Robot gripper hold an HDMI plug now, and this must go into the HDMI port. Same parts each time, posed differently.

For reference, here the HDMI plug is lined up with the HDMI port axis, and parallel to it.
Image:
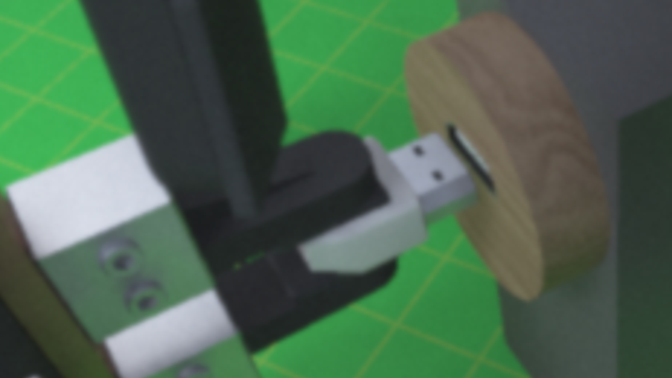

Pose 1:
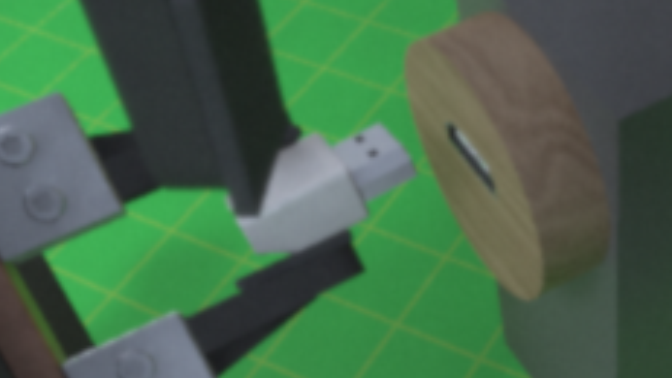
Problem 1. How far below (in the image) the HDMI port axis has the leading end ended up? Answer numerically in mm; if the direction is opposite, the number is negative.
-5.8

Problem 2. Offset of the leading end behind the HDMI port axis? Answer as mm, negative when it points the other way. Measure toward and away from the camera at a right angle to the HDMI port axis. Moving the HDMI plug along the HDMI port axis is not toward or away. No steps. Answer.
+5.5

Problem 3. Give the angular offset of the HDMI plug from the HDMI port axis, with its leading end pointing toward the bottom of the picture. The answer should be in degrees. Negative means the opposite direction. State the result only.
-3

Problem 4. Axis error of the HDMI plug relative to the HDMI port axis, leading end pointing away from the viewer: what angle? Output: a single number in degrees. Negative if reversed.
-4

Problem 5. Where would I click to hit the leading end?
(396, 145)

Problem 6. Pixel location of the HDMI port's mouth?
(470, 155)

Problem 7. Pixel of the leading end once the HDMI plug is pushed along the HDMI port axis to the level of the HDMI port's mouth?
(445, 124)

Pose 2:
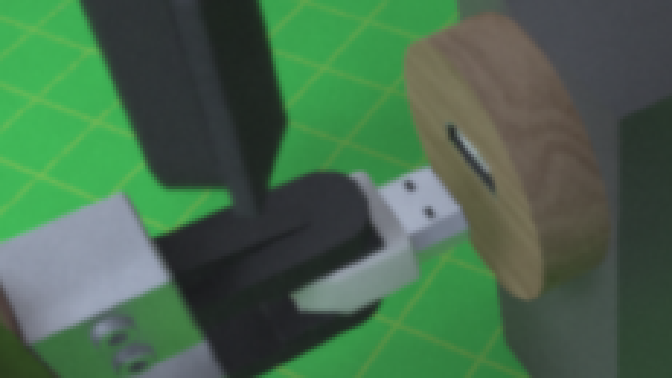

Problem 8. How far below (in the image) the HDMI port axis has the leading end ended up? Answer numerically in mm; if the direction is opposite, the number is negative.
+4.2

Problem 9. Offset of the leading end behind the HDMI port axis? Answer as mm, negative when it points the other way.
-3.8

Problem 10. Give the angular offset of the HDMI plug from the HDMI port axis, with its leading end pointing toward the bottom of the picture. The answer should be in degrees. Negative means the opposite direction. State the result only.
0

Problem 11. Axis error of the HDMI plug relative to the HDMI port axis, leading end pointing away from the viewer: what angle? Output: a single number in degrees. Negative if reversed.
0

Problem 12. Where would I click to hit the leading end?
(447, 197)

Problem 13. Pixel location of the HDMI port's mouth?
(470, 155)

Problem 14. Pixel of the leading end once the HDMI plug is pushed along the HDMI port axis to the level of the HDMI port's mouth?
(488, 178)

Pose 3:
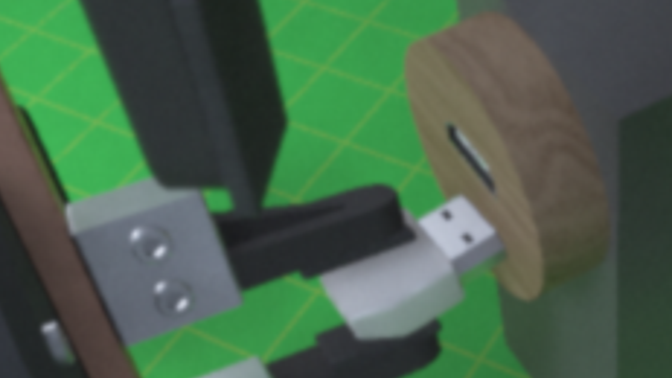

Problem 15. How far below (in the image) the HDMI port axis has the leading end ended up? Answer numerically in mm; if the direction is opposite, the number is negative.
+9.9

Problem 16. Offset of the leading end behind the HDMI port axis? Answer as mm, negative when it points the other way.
+7.4

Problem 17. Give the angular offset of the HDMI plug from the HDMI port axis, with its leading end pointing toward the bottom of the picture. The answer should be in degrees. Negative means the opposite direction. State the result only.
-6

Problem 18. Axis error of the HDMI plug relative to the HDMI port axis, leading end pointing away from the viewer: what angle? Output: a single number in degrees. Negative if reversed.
-1

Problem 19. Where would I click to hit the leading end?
(482, 222)

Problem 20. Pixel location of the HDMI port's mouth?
(470, 155)

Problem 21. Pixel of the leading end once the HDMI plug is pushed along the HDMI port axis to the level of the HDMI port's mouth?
(486, 220)

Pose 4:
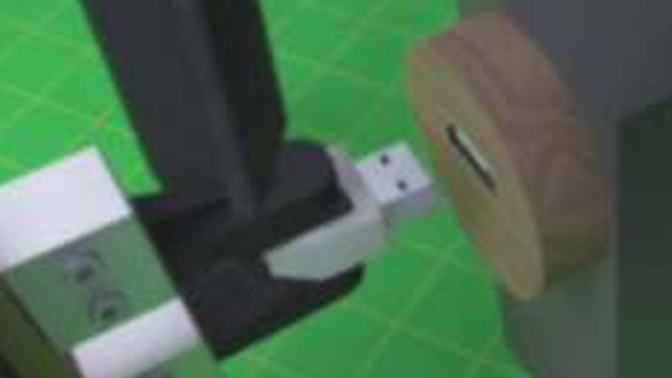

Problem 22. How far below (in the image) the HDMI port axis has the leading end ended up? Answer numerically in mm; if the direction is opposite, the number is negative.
-0.8

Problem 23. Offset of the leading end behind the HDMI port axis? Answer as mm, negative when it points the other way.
+2.6

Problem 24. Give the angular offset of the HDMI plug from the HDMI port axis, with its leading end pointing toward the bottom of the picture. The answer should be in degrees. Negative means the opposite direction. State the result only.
+1

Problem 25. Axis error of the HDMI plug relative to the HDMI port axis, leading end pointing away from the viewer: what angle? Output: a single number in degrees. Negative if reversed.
-1

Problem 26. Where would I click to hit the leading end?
(421, 172)

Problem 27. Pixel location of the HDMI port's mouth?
(470, 155)

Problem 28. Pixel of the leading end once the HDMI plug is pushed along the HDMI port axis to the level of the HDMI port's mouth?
(463, 153)

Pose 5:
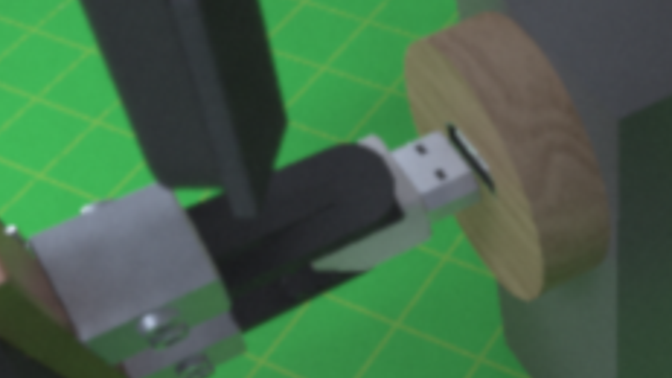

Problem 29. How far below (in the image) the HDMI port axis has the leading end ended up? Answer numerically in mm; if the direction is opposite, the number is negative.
0.0

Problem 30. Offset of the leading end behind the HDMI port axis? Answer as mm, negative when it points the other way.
0.0

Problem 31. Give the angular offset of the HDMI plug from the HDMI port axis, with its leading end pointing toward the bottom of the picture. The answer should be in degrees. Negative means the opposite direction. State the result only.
0

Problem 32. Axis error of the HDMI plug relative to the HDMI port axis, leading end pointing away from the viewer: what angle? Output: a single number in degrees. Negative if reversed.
0

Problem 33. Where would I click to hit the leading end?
(457, 161)

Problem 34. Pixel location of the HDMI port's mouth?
(470, 155)

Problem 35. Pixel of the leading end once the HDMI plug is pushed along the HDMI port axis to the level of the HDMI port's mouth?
(470, 155)

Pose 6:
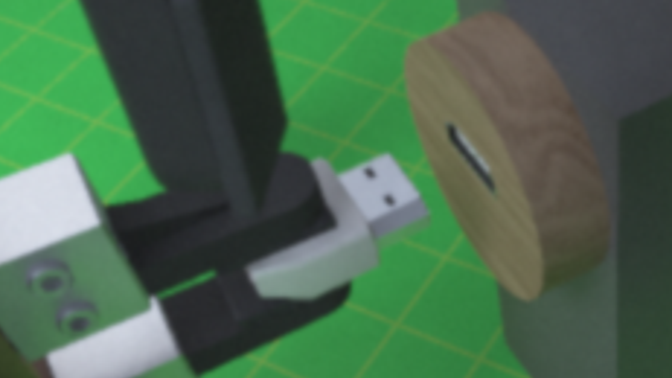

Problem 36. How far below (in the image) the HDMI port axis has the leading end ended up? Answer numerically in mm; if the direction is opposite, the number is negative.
0.0

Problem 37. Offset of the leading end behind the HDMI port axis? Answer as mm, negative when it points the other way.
+0.1

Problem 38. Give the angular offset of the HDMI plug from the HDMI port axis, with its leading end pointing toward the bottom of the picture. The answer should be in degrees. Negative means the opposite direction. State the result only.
0

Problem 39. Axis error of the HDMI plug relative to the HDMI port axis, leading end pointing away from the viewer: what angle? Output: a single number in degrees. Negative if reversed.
0

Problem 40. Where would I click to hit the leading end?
(407, 184)

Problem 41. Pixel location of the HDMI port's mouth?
(470, 155)

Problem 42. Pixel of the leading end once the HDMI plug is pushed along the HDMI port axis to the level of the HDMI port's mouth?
(470, 156)

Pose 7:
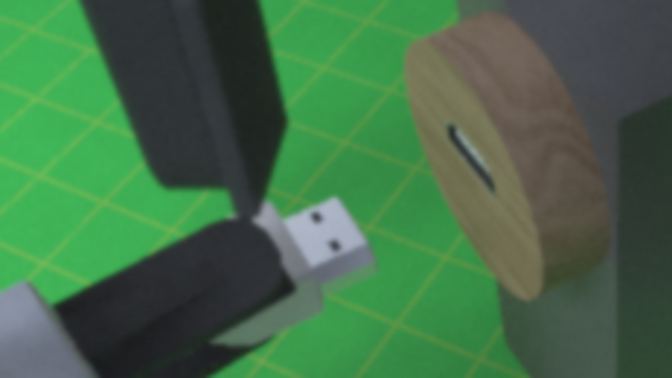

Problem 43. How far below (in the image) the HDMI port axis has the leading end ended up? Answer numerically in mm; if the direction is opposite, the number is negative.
+2.8

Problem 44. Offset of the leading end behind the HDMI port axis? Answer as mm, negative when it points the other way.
-2.4

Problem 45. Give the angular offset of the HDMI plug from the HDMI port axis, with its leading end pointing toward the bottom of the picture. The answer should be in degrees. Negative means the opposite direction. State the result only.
+1

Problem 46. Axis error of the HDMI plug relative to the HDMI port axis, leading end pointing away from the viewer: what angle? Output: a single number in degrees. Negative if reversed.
+2

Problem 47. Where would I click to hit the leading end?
(355, 230)

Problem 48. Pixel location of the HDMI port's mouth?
(470, 155)

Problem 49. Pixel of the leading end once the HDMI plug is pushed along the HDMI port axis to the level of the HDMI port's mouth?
(482, 171)
